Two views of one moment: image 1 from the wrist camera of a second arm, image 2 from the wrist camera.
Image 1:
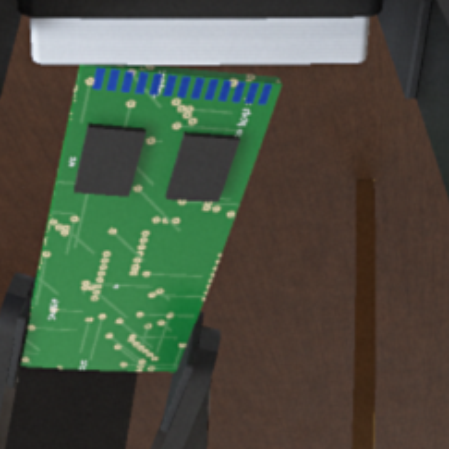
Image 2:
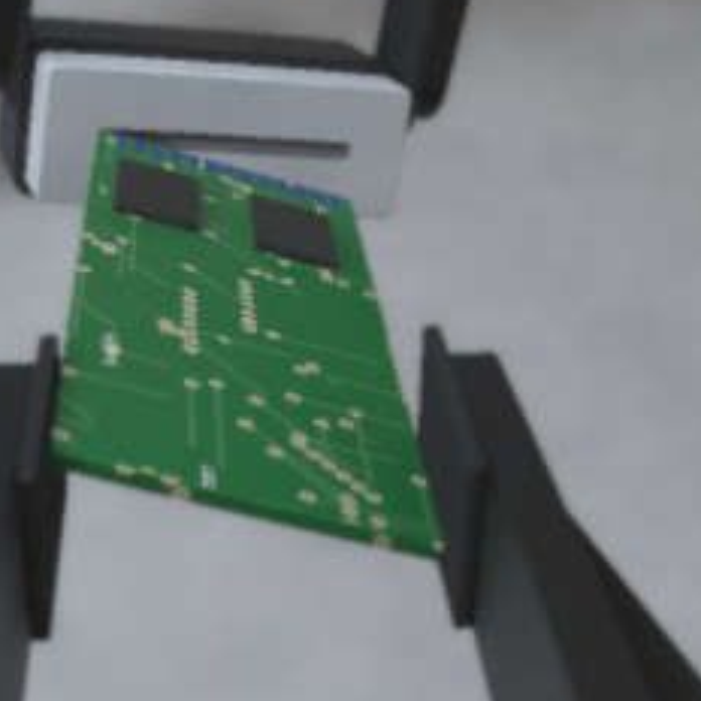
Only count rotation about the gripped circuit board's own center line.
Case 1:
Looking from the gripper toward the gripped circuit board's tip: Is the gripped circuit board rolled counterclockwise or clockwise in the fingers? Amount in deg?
17.9° clockwise
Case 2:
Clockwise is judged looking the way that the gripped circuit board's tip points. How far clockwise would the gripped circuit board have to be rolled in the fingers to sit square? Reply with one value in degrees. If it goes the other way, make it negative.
-17.9
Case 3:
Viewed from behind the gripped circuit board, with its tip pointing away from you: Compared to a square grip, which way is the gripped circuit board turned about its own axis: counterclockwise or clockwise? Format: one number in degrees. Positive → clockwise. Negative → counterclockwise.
17.9
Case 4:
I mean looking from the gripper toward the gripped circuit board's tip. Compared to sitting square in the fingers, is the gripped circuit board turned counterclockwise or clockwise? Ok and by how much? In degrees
17.9° clockwise
